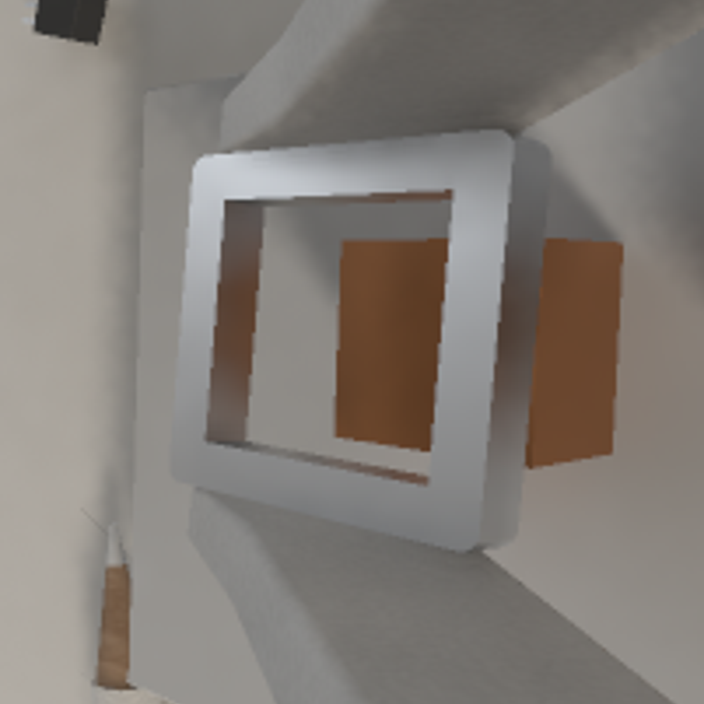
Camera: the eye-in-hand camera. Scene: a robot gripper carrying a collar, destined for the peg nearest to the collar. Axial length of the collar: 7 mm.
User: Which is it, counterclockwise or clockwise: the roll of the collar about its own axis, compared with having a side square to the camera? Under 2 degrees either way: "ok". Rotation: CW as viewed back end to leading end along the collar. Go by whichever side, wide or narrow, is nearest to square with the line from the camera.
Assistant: ok

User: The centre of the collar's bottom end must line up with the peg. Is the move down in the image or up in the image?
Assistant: Down

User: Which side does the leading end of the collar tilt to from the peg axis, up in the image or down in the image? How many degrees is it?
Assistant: 4 degrees down

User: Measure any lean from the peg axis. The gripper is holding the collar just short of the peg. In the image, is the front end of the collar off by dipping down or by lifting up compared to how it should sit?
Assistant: down

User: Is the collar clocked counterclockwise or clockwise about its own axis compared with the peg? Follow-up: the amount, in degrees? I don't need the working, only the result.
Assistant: 0 degrees

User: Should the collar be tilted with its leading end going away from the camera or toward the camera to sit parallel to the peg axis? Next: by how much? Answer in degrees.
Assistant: 0 degrees

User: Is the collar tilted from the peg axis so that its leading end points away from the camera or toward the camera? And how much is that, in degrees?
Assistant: 0 degrees

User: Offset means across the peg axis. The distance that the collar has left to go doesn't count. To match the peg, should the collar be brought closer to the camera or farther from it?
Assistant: Farther
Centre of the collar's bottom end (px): (357, 332)
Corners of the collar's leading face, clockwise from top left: (234, 164), (555, 139), (518, 550), (208, 477)
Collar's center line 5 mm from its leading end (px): (327, 329)
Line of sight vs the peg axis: 31 degrees
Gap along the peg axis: 17.6 mm
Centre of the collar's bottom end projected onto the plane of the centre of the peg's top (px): (449, 329)
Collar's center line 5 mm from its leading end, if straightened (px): (328, 333)
